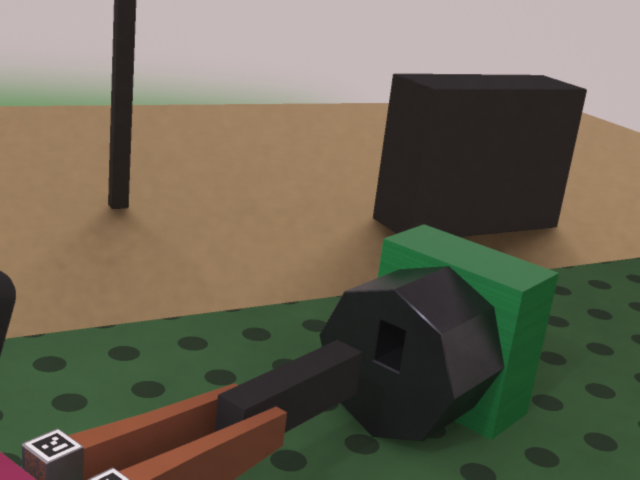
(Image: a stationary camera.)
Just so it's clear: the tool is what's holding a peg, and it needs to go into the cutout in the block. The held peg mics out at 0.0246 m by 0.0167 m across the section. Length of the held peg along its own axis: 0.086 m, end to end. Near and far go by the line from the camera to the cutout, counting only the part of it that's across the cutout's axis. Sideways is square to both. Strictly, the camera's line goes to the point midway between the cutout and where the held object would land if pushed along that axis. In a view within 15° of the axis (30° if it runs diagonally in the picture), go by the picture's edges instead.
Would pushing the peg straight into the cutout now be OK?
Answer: Yes. It's lined up and straight, so guide it straight in.

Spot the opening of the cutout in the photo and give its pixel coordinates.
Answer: [389, 346]

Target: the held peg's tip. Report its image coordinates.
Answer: [346, 366]

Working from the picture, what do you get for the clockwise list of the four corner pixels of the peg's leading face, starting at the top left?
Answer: [337, 339], [362, 352], [356, 394], [331, 381]

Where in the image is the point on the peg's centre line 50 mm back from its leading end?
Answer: [282, 399]

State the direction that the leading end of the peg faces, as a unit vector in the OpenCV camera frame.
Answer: [0.64, -0.21, 0.74]

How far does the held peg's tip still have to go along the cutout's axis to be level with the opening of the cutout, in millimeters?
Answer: 37 mm

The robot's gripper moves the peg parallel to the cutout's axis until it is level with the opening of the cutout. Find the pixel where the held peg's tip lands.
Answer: [388, 345]
